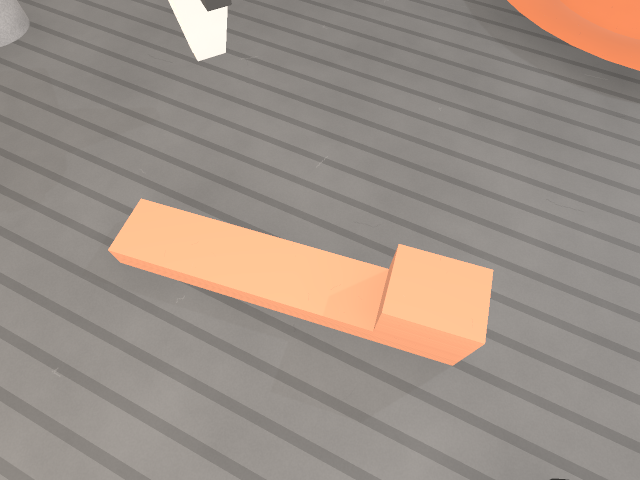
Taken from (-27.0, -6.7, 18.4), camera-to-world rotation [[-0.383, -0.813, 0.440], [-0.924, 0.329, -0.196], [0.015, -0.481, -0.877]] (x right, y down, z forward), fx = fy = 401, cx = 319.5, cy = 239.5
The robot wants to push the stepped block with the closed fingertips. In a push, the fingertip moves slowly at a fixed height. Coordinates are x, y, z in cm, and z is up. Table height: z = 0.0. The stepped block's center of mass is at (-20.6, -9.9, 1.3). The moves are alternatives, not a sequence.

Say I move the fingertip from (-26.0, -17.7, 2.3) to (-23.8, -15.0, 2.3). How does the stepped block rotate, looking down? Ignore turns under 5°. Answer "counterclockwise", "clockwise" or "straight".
straight

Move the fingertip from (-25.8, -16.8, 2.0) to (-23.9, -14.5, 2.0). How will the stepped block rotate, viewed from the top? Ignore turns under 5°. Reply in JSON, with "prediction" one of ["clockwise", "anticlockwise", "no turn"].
{"prediction": "no turn"}

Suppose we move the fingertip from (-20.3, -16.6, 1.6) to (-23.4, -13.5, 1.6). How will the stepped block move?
It slides, and turns clockwise by about 20° (seen from above).

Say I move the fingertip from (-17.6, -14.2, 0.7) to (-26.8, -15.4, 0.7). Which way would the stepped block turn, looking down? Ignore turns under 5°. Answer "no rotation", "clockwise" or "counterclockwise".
clockwise

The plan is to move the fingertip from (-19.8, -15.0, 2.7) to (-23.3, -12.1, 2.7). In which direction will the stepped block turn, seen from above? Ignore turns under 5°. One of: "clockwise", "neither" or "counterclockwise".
clockwise

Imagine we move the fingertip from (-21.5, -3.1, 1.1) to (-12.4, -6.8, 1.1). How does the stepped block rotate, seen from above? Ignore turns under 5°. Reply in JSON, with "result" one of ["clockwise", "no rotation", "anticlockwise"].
{"result": "clockwise"}
